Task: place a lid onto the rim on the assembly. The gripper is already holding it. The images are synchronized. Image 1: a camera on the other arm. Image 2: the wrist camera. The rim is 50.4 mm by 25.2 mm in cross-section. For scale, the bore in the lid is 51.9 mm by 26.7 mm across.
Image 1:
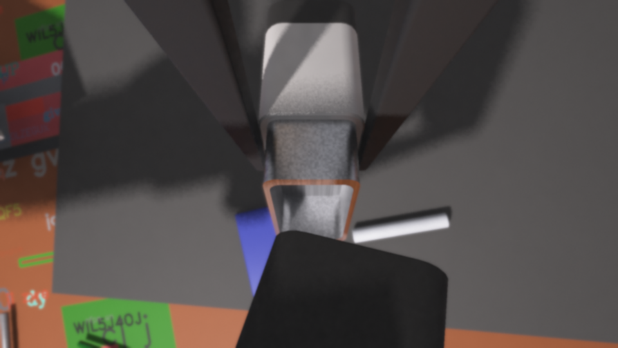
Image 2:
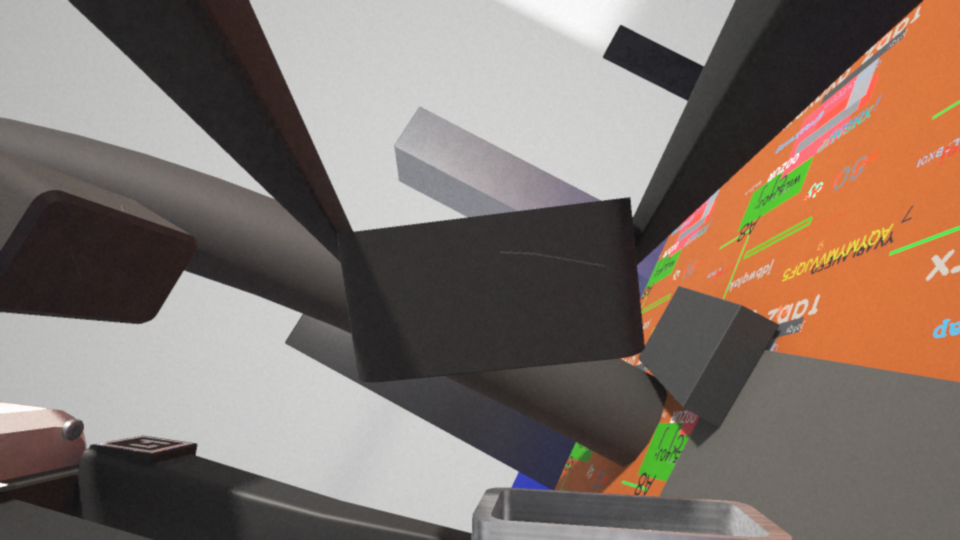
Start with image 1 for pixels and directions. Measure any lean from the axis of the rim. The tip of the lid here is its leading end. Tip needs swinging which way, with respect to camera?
Toward the camera.
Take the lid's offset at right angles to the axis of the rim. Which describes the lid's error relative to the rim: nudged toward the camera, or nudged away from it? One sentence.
It's nudged toward the camera.
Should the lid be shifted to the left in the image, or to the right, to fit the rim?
It should be shifted to the left.
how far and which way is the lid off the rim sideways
9 mm right
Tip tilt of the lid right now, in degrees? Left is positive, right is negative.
-15°
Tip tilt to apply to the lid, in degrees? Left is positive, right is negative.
+15°
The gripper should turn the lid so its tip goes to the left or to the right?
So the tip goes to the left.
